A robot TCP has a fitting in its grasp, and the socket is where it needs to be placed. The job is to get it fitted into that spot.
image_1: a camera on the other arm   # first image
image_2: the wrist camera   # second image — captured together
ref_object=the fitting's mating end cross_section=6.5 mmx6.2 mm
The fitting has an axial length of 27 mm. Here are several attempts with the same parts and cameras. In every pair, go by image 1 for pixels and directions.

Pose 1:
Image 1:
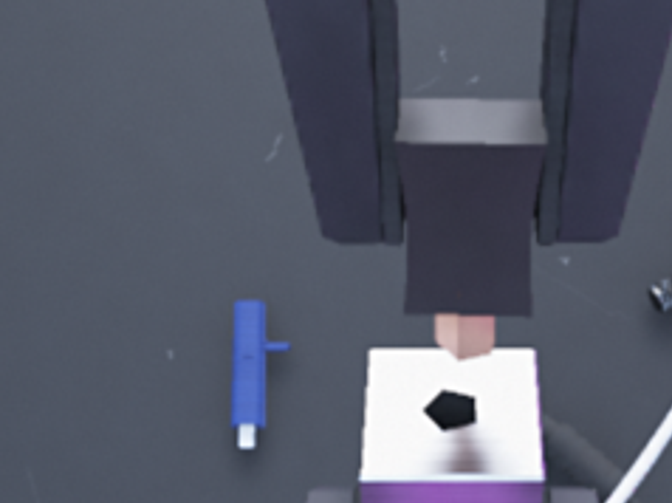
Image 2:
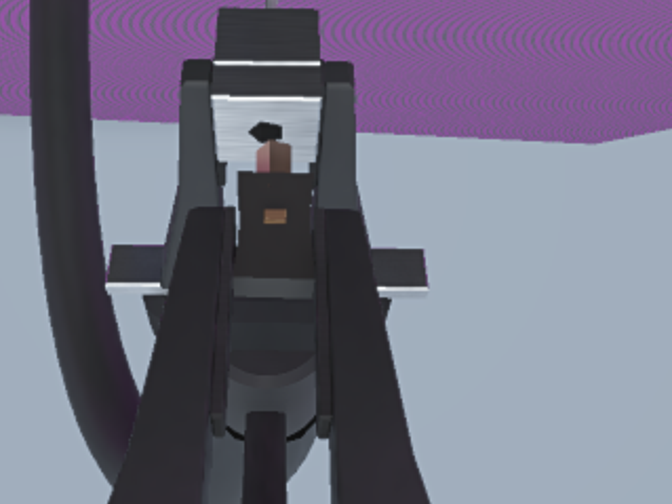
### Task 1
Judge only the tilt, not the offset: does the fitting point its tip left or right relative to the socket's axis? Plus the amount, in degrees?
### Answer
0°
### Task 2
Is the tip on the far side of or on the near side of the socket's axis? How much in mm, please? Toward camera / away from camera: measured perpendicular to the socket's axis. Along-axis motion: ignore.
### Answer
3.6 mm to the far side
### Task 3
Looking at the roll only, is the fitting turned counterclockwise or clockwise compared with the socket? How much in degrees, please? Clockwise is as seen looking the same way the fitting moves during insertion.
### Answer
2° clockwise
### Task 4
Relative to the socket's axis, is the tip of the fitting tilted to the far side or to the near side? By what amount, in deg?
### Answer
0°
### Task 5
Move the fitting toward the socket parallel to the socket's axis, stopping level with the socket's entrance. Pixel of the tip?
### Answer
(466, 386)
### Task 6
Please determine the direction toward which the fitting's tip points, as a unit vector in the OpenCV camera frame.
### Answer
[0.00, 0.62, 0.78]
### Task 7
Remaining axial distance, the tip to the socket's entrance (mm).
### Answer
6.9 mm

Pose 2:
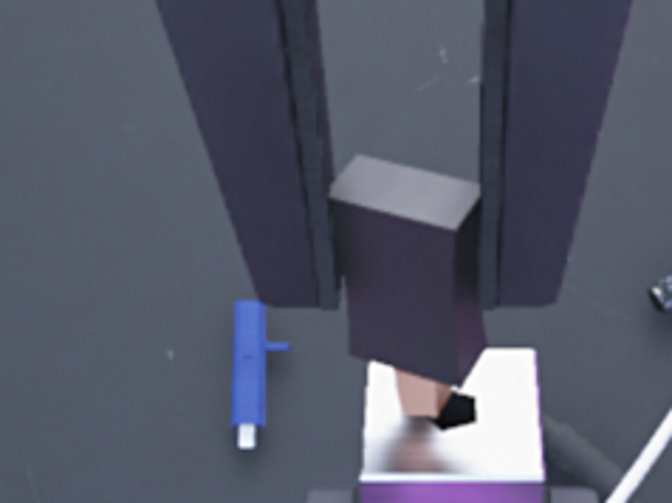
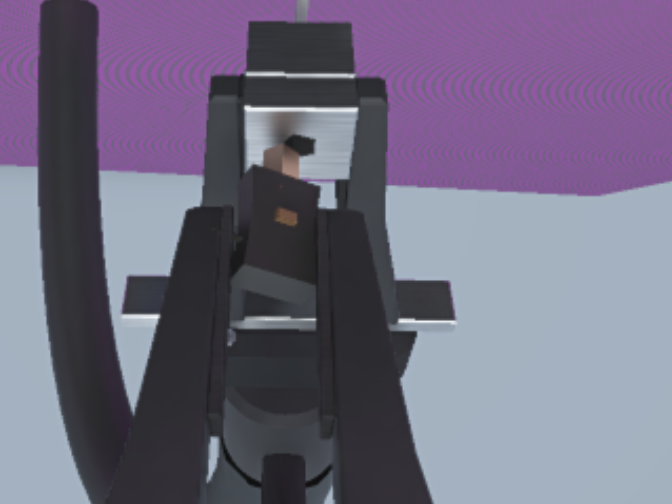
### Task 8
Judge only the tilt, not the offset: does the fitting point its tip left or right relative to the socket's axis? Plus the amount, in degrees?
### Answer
2° right
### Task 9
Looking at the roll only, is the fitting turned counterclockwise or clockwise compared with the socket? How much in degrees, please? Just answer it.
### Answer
25° clockwise
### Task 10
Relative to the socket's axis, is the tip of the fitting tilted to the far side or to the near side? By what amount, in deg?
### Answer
1° to the near side
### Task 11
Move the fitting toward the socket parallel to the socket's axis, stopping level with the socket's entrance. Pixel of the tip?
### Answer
(422, 410)
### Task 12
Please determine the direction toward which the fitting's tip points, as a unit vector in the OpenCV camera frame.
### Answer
[0.04, 0.63, 0.78]
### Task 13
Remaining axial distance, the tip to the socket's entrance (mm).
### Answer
2.1 mm

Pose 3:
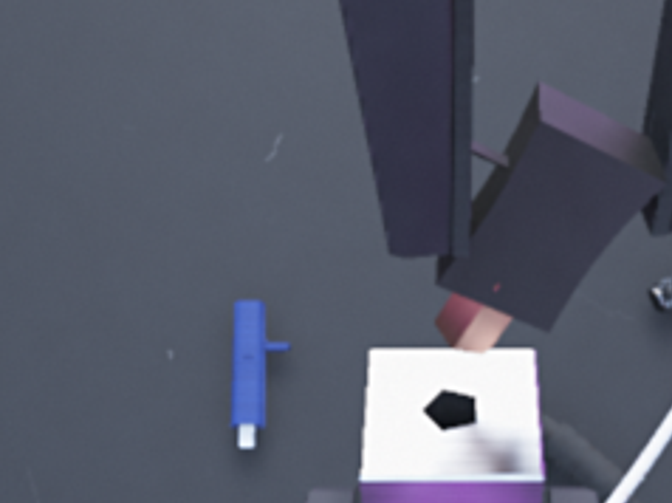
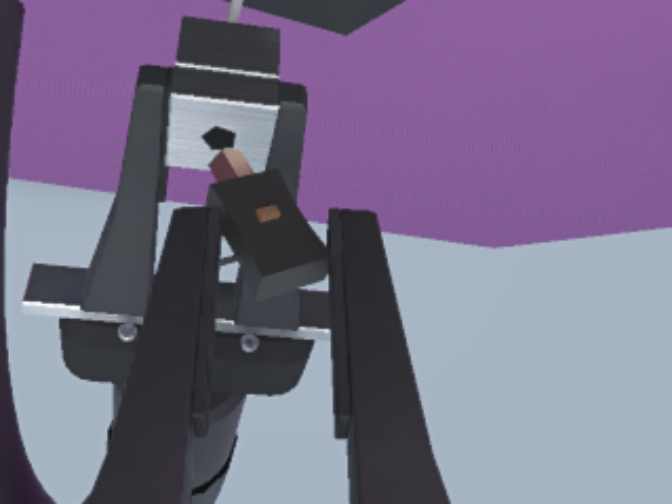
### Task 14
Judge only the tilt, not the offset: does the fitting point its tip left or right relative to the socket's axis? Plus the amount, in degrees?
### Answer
27° left
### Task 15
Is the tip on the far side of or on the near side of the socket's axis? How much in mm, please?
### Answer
3.3 mm to the far side
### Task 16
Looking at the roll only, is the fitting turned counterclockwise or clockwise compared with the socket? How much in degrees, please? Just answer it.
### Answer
2° clockwise
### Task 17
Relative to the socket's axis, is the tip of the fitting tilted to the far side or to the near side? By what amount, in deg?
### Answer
2° to the near side
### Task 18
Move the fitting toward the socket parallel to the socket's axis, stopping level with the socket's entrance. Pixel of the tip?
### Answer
(460, 387)
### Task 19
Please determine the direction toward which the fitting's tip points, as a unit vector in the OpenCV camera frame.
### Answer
[-0.46, 0.58, 0.68]
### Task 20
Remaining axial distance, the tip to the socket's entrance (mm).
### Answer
8.4 mm
